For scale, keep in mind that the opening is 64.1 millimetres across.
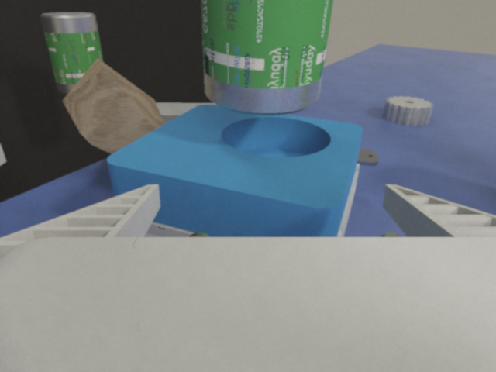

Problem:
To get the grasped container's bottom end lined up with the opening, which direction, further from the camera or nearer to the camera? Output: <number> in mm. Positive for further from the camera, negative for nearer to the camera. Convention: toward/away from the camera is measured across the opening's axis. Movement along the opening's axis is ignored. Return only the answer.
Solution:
2.4
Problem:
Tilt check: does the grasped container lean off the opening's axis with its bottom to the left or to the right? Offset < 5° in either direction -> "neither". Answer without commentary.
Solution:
neither
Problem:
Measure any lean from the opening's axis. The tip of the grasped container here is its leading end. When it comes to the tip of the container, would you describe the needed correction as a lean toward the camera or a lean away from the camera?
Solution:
Toward
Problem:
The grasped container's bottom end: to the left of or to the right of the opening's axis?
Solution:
Left
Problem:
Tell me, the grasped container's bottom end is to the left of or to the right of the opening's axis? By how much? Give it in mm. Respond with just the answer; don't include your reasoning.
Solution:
9.1 mm left
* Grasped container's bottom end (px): (261, 94)
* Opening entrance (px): (275, 134)
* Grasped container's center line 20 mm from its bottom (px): (263, 56)
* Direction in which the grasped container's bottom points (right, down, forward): [-0.03, 0.83, 0.56]
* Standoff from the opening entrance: 24.2 mm
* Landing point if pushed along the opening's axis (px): (260, 135)
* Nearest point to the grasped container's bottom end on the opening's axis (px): (278, 93)
